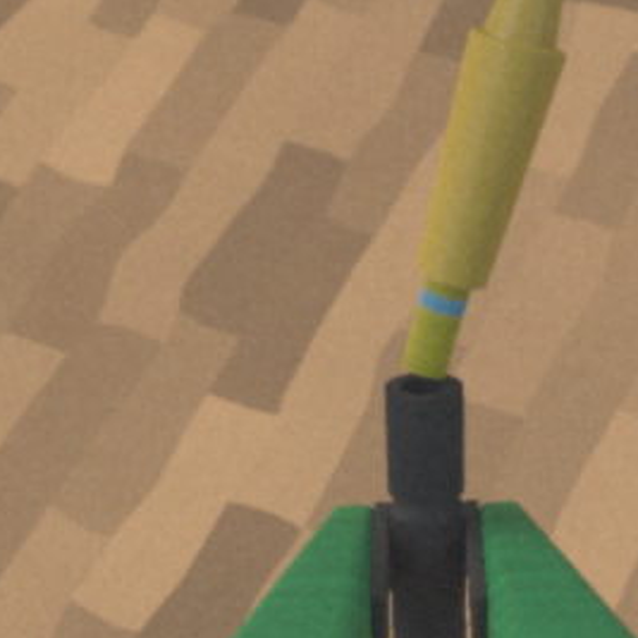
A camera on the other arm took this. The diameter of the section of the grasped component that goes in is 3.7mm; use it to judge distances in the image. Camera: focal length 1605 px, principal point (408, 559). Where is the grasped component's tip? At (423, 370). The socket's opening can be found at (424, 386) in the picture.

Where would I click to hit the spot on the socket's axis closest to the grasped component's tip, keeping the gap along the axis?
(423, 369)
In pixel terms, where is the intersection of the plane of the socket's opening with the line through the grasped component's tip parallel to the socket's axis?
(424, 386)
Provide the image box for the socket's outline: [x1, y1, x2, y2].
[400, 377, 448, 395]
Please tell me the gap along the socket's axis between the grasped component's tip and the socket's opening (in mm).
1.4 mm
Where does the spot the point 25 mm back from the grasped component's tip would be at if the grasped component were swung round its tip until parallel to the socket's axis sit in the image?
(416, 48)
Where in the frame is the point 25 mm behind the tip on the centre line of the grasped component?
(514, 57)
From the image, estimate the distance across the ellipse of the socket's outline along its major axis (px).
48 px
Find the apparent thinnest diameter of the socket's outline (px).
17 px
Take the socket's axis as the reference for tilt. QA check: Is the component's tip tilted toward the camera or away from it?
The tip is tilted 4° toward the camera.
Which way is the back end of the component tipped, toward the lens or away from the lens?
Away from the lens
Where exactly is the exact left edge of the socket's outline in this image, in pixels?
(399, 386)
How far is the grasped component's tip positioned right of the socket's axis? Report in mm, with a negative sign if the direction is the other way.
0.0
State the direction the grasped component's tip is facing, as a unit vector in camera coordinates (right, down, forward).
[-0.27, 0.88, 0.39]
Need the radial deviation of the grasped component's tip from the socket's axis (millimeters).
0.0 mm
